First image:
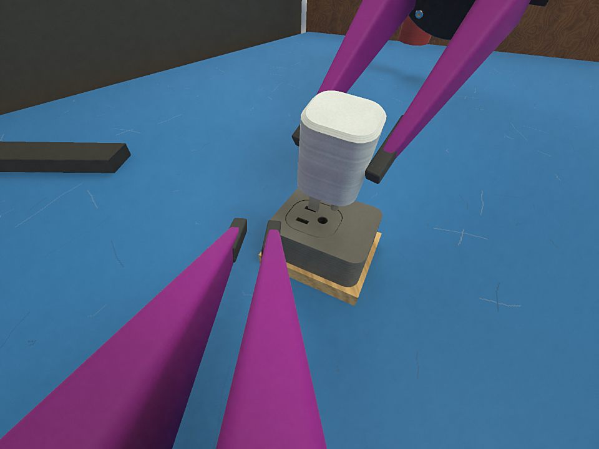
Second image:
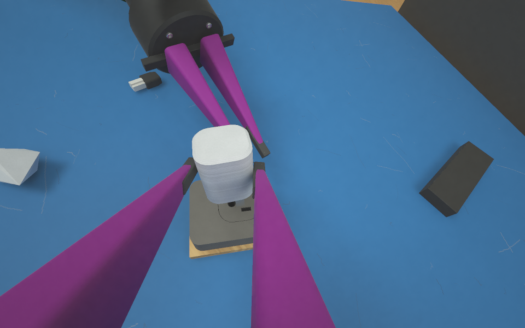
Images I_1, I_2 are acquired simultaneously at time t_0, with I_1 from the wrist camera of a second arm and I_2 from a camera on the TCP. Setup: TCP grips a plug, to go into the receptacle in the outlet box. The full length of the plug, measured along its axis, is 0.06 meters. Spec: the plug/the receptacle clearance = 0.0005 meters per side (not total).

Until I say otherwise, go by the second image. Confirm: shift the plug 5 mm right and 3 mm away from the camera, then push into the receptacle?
Not yet. Tilt the plug's upper end 8.4 degrees right and 8.9 degrees towards the camera, pivoting on its tip. Turn it 2.9 degrees clockwise, as seen from its upper end. Then make that move, and push it straight in.
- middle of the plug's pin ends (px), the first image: (325, 205)
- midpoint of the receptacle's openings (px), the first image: (314, 217)
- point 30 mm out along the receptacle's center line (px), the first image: (317, 176)
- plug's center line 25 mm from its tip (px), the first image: (331, 175)
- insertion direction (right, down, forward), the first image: [-0.03, 0.72, 0.70]
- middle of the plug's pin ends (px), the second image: (232, 199)
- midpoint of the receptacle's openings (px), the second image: (238, 202)
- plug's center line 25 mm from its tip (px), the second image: (228, 179)
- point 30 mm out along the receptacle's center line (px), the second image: (241, 186)
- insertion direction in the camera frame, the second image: [-0.15, 0.53, 0.84]
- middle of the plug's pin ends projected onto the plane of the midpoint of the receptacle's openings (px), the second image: (231, 205)
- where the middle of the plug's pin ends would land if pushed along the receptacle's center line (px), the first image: (323, 218)
